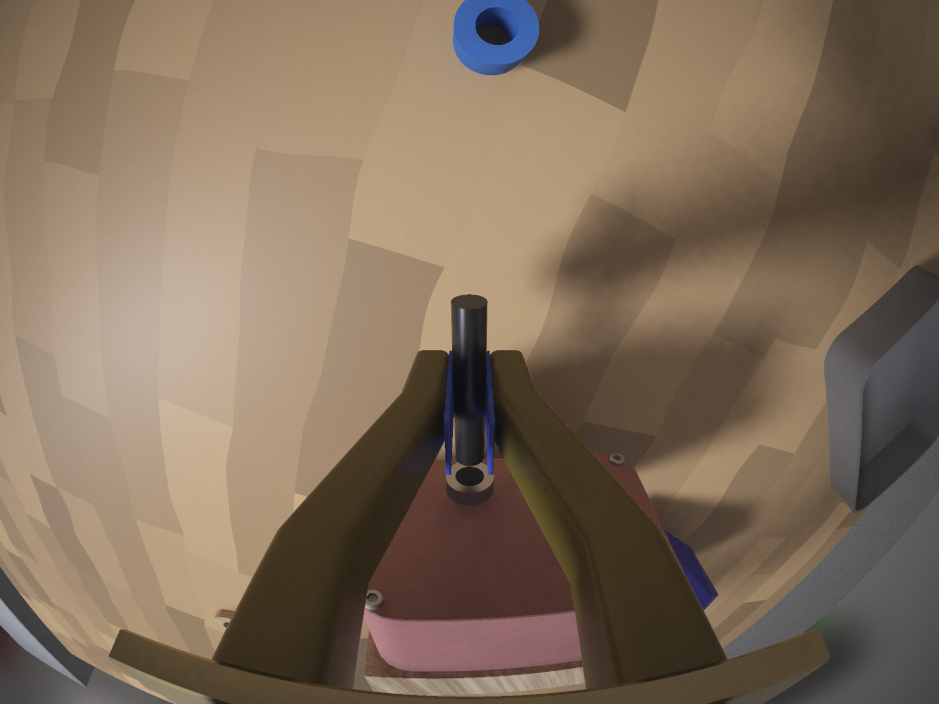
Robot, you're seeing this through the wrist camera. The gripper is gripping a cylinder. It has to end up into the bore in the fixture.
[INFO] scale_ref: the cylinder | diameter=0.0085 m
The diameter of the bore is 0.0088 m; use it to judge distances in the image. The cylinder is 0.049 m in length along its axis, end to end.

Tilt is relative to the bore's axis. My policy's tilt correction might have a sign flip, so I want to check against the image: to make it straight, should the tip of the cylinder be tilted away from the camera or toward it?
The tip should be tilted toward the camera.
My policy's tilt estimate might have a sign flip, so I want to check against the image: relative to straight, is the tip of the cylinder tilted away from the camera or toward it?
The tip is tilted away from the camera.
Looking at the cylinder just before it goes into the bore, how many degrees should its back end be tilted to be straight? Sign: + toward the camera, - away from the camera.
-3°
